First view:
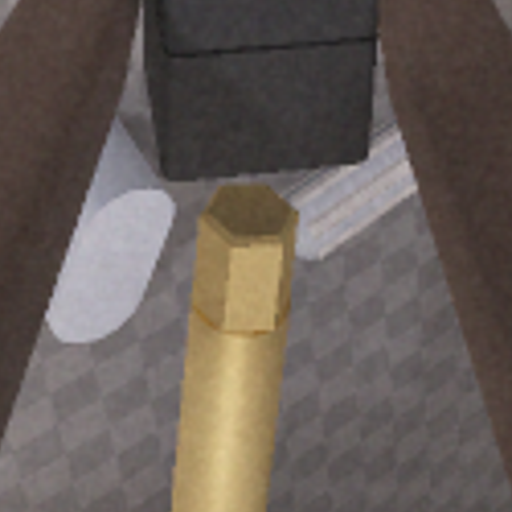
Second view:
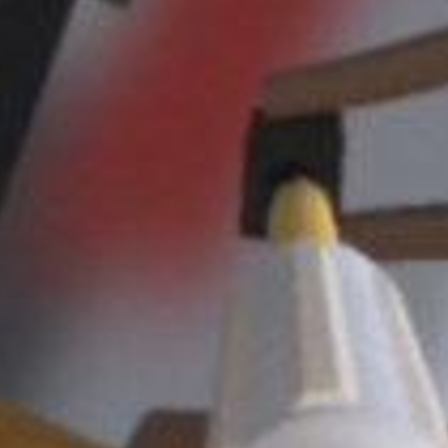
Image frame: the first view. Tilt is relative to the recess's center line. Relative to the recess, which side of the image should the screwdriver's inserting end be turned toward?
Left

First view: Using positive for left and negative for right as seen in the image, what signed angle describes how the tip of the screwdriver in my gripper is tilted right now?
-3°

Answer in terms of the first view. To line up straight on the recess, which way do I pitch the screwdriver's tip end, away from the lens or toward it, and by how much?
Toward the lens, 3°

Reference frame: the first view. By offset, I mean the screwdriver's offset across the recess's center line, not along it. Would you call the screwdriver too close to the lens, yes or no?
Yes
